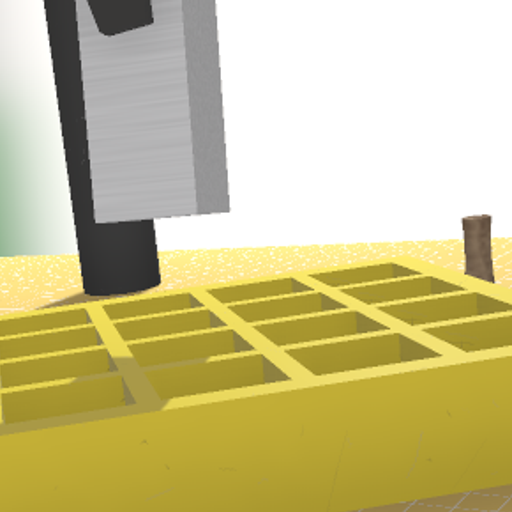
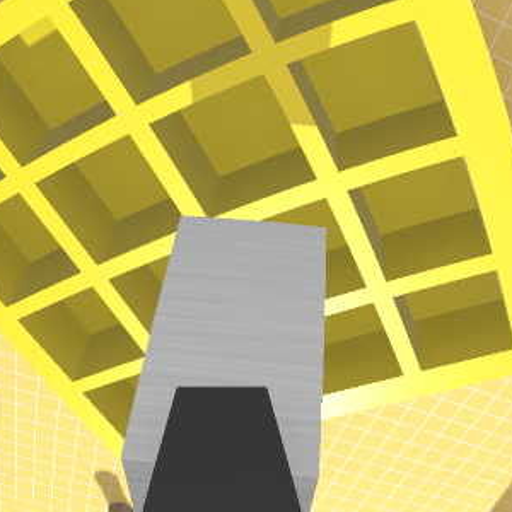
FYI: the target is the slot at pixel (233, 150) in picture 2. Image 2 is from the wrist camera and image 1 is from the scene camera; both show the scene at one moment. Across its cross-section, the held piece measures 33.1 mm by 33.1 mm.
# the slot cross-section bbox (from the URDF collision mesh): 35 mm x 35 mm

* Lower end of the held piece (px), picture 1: (164, 217)
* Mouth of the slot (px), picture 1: (188, 347)
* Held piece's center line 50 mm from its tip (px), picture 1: (151, 52)
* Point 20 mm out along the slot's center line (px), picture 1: (181, 283)
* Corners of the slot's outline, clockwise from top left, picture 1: (126, 345), (232, 329), (256, 349), (140, 367)
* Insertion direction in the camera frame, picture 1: [0.13, 0.95, 0.27]
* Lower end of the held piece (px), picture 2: (251, 272)
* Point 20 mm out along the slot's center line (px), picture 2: (225, 182)
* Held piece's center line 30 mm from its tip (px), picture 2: (238, 365)
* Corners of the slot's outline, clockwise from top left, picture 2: (148, 124), (263, 73), (317, 179), (208, 219)
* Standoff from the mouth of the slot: 38.4 mm
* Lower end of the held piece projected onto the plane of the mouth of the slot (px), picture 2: (261, 197)
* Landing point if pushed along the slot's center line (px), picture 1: (178, 337)
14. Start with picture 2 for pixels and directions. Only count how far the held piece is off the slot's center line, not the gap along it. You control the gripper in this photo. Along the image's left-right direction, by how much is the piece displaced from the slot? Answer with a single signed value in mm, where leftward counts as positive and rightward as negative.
-10.2 mm
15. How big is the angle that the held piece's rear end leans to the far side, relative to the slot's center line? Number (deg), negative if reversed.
6.3
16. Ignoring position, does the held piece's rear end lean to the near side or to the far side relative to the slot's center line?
Far side
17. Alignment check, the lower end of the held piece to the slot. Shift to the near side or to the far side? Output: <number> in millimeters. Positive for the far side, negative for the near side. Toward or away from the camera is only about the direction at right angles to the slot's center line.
-13.6
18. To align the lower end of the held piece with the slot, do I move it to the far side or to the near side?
Near side
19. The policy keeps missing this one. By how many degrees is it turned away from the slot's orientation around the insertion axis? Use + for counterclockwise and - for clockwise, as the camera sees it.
-28.4°
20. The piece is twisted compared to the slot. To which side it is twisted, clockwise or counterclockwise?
Clockwise
